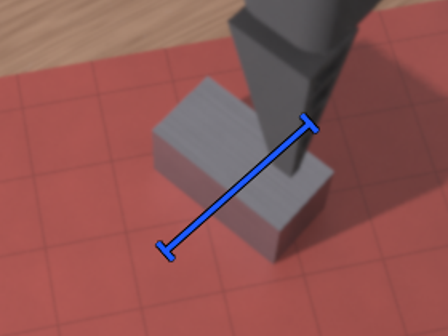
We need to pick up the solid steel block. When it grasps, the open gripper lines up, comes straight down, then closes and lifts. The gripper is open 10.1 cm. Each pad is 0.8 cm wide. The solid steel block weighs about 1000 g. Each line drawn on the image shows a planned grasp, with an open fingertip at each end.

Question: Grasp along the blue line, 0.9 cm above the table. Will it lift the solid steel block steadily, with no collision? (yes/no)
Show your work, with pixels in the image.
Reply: Open fingertips: (165, 251) and (309, 123)
Way in: clear.
The fingers overlap it by 3.1 cm from their tips.
Width at the pads: 4.0 cm
Once gripped, the pads press on it head-on.
Weight: about 1000 g
Center of mass: (240, 170), 0.3 cm horizontally from the middle of where it's gripped
The pads can hold that.
Answer: yes
